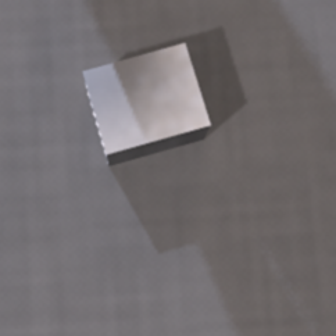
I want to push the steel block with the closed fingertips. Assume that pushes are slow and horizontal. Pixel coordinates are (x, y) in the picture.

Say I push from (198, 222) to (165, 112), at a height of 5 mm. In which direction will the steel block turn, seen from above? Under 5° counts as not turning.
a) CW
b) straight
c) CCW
c
